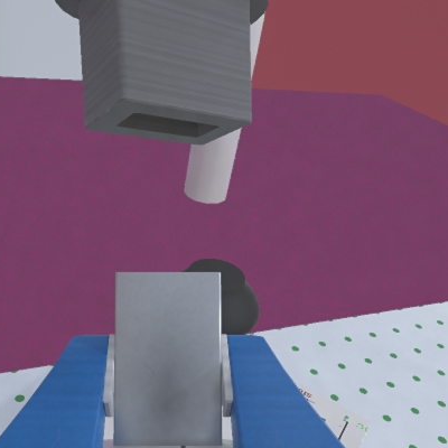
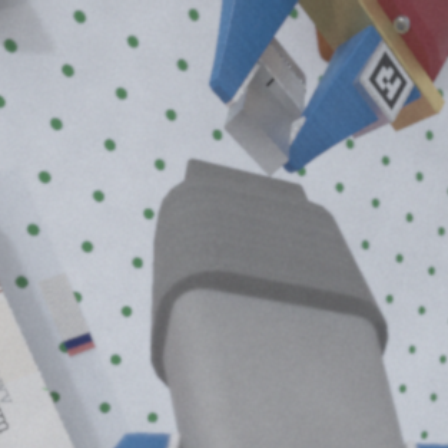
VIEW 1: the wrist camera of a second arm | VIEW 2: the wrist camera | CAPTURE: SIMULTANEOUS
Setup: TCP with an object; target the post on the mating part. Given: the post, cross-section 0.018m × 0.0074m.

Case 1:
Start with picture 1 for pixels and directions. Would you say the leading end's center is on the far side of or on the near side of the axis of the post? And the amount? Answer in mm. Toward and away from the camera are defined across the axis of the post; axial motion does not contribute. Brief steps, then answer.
Picture 1: leading end at [168, 126], post at [168, 277]
Picture 2: leading end at [239, 206], post at [256, 144]
Let g be the gap along the axis, d the offset away from picture 1's camera, and s the offset to the right in picture 1
s ≈ 0.0 mm
In picture 1 it looks 28.5 mm out along the axis: 0.98 g - 0.22 d = 28.5
In picture 2 it looks 14.2 mm out along the axis: 0.41 g + 0.74 d - 0.54 s = 14.2
Solving: g = 29.7 mm, d = 2.7 mm
Final answer: far side, 2.7 mm
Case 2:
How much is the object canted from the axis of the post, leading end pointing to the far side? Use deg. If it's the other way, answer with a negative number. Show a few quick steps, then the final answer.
Leading end at [168, 126]
10 mm back along its center line: [166, 70]
If it were straight, that would be at [168, 76]
The difference has a component of 7.2 px to the near side
At about 3.39 px/mm, that's 7.2 / 3.39 = 2.1 mm
Its back end leans asin(2.1 / 10) = 12° that way, so its leading end points to the far side
Final answer: 12
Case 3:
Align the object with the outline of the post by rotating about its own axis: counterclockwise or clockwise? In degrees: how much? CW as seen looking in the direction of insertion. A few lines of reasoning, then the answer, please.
Across its leading end, its midline runs from [100, 115] to [226, 135]
Matched to the post, that would run from [95, 129] to [241, 123]
So it's rolled about 31° counterclockwise
Final answer: clockwise, 31°
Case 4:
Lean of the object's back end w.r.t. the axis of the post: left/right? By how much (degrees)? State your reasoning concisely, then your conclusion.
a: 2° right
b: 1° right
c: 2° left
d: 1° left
Leading end at [168, 126]
10 mm back along its center line: [166, 70]
If it were straight, that would be at [168, 76]
The difference has a component of 2.2 px left
At about 5.25 px/mm, that's 2.2 / 5.25 = 0.4 mm
Its back end leans asin(0.4 / 10) = 2° that way, so its leading end points right
Final answer: c
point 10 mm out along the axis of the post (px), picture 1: [168, 222]
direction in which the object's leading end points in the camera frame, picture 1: [0.04, 0.99, 0.11]
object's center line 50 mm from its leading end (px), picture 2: [263, 315]
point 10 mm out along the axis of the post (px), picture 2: [253, 161]
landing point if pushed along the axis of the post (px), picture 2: [249, 151]
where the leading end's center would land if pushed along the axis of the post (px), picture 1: [168, 280]
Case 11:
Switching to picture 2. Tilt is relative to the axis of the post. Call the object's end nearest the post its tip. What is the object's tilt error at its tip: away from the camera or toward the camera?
The tip is off by 9° away from the camera.
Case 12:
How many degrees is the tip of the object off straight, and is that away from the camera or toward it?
9°, away from the camera
